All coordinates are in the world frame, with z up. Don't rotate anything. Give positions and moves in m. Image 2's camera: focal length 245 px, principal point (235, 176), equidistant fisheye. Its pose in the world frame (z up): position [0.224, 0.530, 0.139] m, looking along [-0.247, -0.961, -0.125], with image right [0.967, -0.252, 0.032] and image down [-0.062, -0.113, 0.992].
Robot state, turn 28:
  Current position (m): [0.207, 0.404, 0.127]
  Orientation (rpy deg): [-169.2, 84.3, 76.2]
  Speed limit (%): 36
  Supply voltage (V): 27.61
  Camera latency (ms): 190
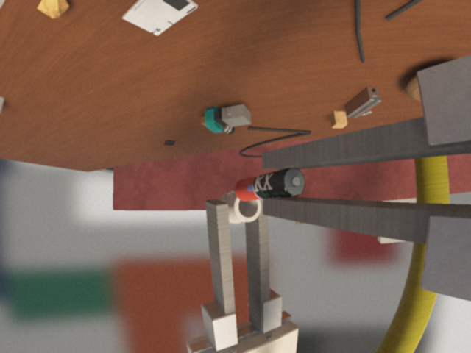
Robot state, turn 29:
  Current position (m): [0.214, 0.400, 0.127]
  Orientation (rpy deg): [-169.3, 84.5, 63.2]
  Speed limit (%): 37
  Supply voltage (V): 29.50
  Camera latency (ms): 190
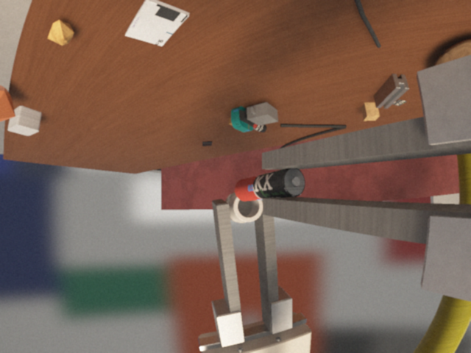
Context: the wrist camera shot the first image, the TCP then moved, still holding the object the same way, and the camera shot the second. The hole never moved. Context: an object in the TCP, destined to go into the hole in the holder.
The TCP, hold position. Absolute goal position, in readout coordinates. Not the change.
[0.214, 0.400, 0.127]

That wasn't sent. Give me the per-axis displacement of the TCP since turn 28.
[0.007, -0.004, 0.000]
